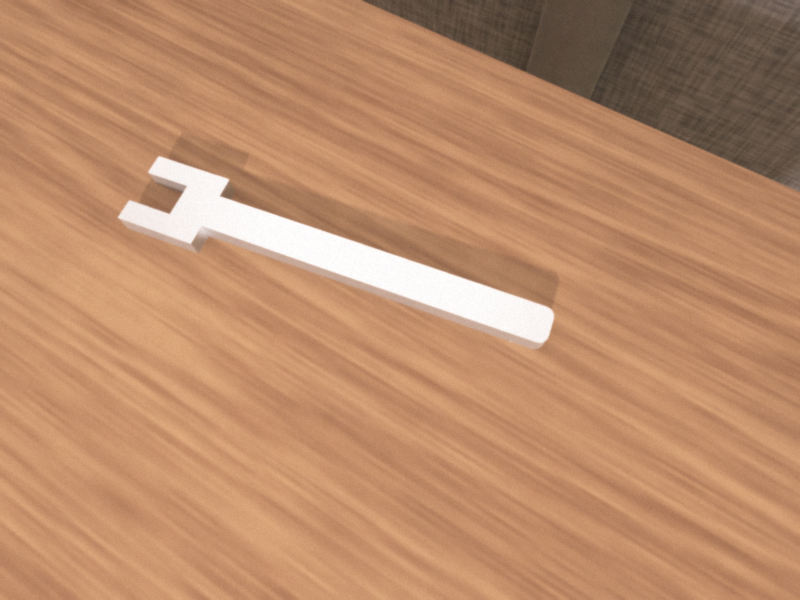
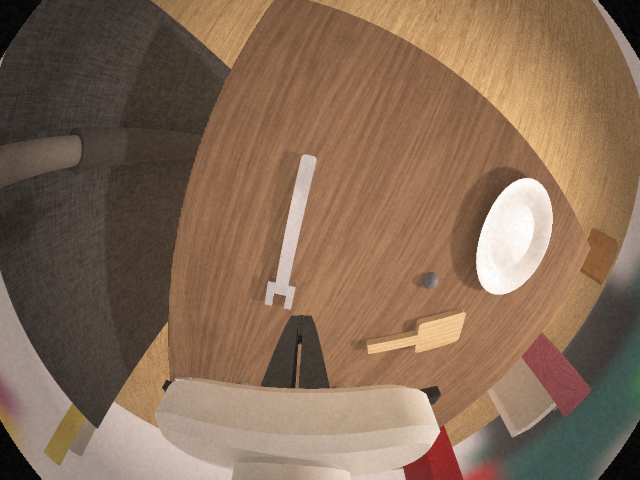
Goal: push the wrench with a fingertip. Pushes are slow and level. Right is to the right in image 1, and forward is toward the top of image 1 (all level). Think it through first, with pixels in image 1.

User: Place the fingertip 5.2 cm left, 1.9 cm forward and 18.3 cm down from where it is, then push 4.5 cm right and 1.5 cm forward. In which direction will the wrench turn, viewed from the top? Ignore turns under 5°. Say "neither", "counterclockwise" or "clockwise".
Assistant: Center of mass: (315, 251)
Path: (252, 273) to (341, 247)
Looking along the push, its line passes 0.1 cm right of the center of mass.
That leaves almost no lever to turn it.
Answer: neither
